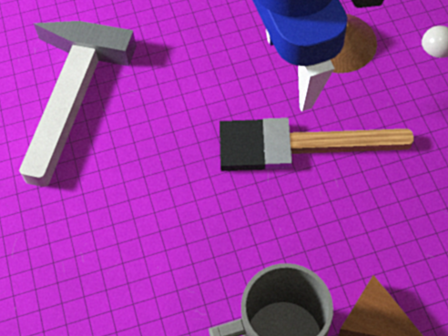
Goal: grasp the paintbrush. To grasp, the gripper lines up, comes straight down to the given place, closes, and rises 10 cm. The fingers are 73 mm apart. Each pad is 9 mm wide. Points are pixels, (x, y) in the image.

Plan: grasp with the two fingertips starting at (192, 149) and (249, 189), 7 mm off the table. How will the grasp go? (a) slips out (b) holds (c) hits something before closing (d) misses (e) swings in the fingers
a
